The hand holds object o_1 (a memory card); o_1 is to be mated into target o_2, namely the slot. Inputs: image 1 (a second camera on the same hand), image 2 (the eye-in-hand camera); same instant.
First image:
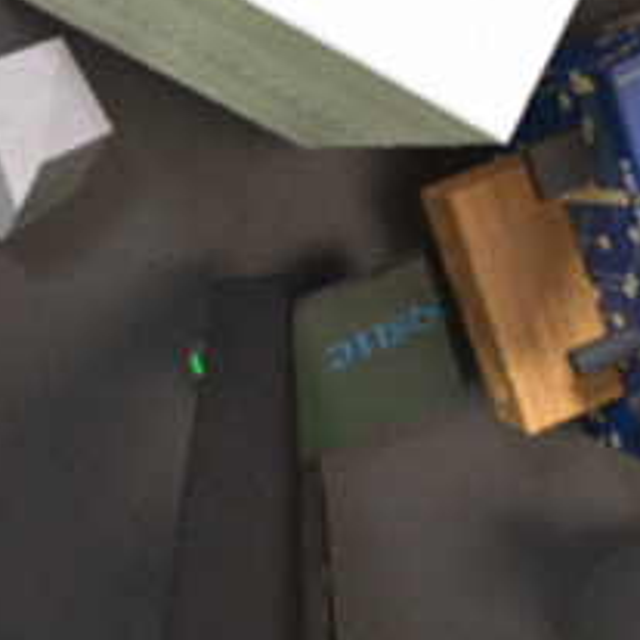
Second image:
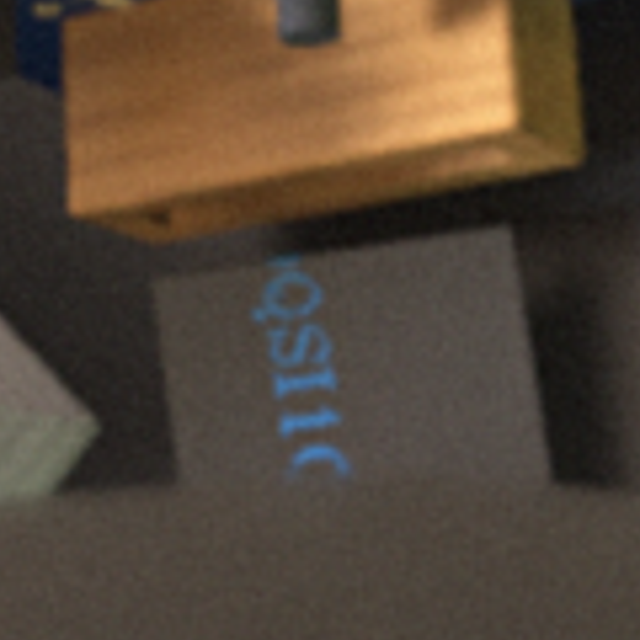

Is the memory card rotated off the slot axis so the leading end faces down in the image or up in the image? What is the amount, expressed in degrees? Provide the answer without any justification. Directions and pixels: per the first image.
Up, 0.8°
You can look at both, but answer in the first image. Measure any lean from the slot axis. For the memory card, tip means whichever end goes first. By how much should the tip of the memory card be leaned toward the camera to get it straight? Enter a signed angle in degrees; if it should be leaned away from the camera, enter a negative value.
-6.5°
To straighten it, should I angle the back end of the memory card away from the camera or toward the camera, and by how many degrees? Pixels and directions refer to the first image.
Toward the camera, 6.5 degrees
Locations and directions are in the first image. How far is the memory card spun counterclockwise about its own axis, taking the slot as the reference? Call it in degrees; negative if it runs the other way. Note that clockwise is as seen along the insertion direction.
-26.3
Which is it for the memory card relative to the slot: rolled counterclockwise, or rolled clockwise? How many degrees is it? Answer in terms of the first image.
Clockwise, 26.3°
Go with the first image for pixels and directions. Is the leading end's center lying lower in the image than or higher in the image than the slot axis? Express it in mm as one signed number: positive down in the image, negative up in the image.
-0.5
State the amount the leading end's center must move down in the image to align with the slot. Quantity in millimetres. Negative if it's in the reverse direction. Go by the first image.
0.5
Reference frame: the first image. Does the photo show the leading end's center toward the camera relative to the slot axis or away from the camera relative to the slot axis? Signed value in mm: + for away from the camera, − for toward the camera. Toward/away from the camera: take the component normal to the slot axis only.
0.8
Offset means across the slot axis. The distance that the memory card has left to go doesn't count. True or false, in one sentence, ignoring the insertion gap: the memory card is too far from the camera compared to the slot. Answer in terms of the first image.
True, it is too far from the camera.
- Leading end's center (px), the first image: (443, 322)
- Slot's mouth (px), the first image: (474, 312)
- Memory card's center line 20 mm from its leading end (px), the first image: (303, 384)
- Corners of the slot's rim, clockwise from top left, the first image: (436, 217), (448, 218), (512, 407), (500, 401)
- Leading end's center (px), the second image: (330, 253)
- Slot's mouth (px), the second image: (323, 189)
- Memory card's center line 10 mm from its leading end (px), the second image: (352, 400)
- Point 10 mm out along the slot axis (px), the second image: (332, 335)
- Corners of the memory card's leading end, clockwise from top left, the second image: (151, 277), (508, 224), (507, 229), (154, 282)
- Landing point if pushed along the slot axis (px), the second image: (326, 192)
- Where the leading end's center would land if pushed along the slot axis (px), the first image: (471, 310)
